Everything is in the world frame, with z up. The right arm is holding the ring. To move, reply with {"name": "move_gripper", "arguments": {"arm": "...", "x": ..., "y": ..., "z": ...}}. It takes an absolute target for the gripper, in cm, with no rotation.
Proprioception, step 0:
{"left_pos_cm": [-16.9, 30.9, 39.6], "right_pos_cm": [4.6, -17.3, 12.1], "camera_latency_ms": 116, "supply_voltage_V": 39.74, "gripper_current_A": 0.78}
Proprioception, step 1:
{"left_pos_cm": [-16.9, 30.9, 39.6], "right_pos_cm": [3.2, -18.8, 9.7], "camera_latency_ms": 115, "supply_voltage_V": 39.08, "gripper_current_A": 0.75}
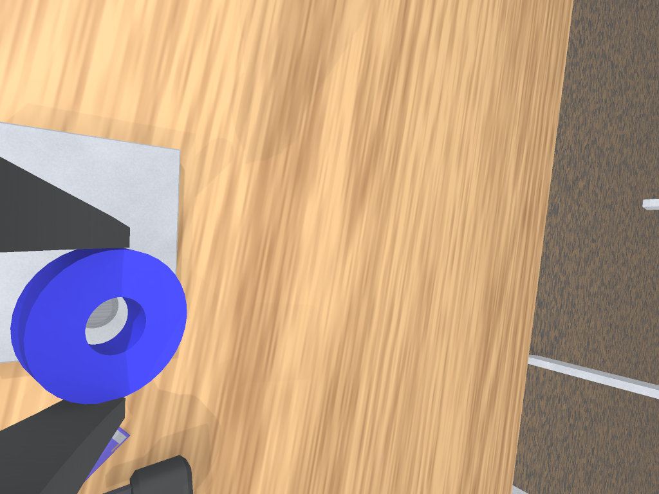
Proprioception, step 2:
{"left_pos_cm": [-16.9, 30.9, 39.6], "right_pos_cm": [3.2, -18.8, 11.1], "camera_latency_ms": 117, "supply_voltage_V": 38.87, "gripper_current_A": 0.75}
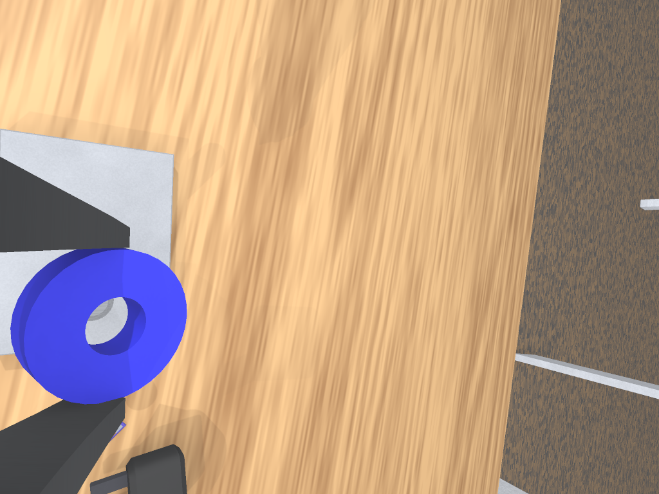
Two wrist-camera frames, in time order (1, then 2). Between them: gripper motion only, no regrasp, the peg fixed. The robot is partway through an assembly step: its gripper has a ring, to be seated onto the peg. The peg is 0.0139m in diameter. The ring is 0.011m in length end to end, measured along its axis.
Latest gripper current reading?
0.75 A

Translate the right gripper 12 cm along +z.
{"name": "move_gripper", "arguments": {"arm": "right", "x": 3.2, "y": -18.8, "z": 23.1}}
